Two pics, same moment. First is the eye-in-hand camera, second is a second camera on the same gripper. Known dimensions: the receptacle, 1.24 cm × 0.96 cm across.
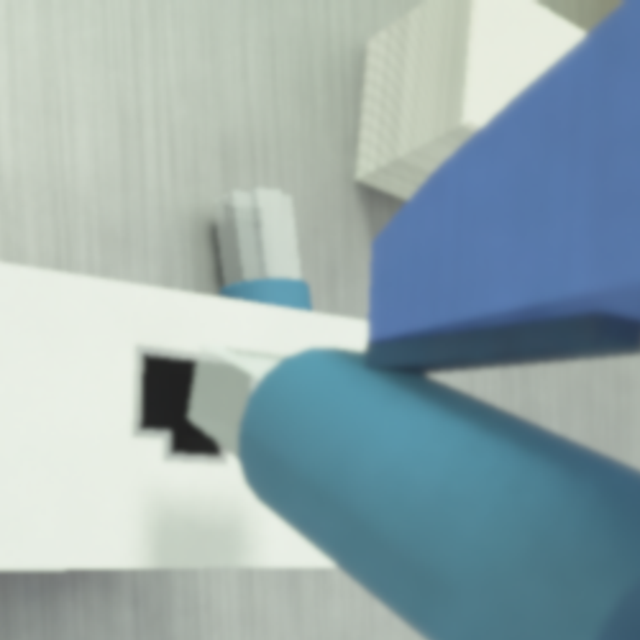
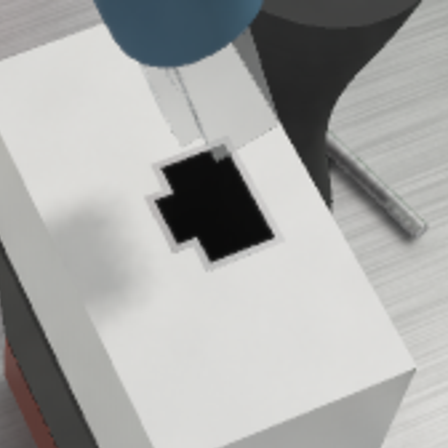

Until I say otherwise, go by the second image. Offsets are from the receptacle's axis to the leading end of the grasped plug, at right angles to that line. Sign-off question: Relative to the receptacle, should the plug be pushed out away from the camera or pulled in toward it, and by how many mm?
In toward the camera, 1 mm

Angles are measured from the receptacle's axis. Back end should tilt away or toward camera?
away

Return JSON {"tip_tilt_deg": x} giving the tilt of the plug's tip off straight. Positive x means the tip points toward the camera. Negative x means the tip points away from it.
{"tip_tilt_deg": -4.4}

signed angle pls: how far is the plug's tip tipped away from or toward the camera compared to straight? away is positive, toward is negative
+4.4°

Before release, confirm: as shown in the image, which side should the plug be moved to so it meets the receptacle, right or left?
Right

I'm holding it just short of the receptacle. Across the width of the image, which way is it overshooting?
To the left.

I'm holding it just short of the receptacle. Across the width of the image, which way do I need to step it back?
To the right.

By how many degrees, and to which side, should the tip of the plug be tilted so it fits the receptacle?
17.5° to the left

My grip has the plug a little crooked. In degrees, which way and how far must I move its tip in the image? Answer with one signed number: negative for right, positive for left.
17.5°

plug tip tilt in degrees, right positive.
17.5
